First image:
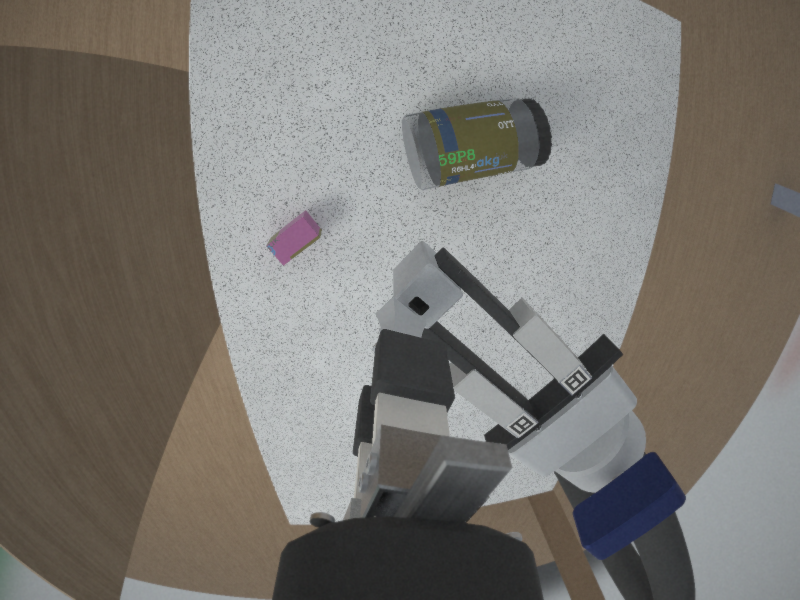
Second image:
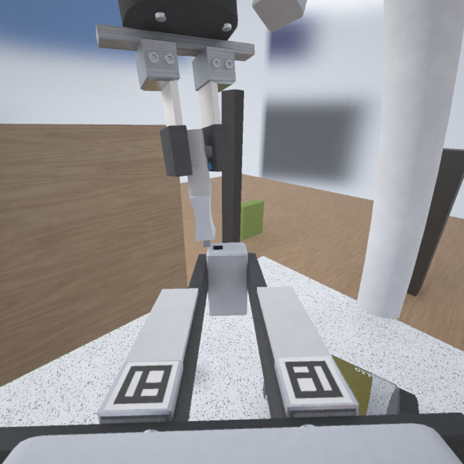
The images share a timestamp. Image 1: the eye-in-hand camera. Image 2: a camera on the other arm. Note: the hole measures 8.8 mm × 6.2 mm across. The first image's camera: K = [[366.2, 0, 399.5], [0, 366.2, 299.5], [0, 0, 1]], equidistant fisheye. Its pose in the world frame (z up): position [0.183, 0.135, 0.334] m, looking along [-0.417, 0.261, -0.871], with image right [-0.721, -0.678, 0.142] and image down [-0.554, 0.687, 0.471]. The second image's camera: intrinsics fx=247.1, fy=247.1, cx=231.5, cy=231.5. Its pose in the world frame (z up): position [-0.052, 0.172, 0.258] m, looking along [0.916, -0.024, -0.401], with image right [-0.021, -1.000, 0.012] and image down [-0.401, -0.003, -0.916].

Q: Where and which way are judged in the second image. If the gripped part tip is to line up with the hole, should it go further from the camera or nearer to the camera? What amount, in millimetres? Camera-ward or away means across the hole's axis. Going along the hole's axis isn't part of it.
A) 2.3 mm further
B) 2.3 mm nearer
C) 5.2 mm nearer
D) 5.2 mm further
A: C
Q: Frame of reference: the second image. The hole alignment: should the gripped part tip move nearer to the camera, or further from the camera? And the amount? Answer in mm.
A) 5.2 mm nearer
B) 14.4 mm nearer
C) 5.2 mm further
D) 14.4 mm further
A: A
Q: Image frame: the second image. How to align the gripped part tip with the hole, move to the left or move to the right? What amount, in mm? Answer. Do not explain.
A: right, 7.4 mm
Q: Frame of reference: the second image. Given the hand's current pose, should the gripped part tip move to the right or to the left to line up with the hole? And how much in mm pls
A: right, 7.4 mm
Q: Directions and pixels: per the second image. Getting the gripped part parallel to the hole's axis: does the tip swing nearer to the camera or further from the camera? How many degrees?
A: nearer, 2°
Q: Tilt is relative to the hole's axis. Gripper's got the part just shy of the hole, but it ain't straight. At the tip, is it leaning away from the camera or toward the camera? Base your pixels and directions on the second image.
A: Away
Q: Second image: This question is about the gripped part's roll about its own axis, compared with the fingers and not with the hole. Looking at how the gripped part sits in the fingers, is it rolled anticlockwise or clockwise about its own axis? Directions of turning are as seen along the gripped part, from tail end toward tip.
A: clockwise
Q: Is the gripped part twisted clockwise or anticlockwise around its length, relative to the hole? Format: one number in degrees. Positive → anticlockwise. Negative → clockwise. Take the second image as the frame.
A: 0
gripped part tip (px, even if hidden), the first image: [401, 311]
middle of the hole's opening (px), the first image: [418, 306]
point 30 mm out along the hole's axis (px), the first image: [423, 335]
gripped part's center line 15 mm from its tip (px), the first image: [401, 327]
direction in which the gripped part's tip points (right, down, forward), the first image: [0.00, -0.47, 0.88]
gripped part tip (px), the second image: [207, 245]
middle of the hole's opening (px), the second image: [217, 247]
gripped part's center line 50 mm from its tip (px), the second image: [198, 172]
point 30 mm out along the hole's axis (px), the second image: [216, 204]
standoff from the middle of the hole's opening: 0.4 mm
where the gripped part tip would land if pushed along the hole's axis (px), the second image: [207, 245]
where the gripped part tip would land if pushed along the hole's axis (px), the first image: [401, 310]
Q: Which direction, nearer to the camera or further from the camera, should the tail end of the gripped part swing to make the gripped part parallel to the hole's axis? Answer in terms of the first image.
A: nearer
